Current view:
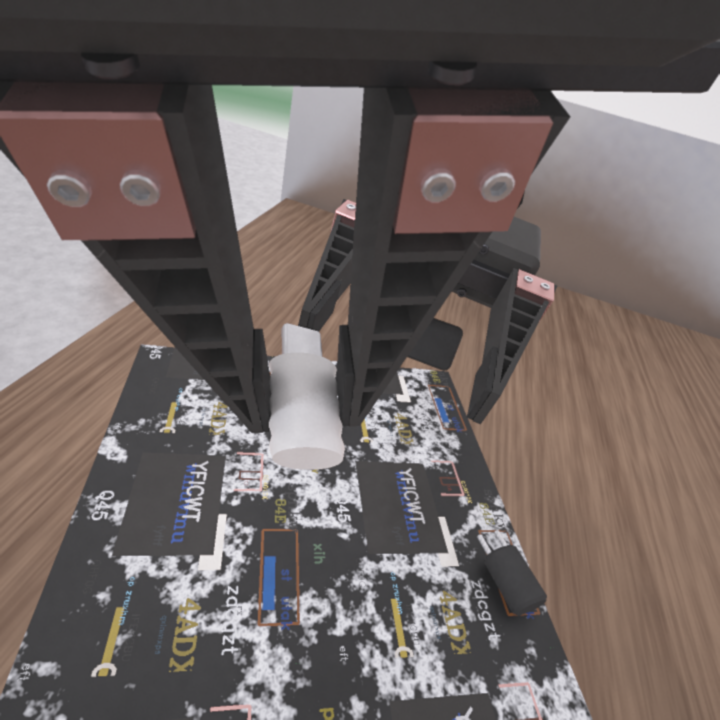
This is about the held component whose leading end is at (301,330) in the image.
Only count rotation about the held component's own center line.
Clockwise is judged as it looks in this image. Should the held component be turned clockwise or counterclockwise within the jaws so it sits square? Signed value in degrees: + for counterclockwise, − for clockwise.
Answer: 26.6
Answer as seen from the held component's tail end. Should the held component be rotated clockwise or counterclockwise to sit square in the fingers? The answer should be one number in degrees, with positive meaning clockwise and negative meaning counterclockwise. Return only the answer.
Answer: -26.6
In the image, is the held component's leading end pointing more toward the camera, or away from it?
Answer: away
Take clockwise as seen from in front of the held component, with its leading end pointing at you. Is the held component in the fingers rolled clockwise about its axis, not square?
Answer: no
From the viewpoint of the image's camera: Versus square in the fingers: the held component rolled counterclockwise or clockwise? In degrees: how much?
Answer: clockwise, 26.6 degrees
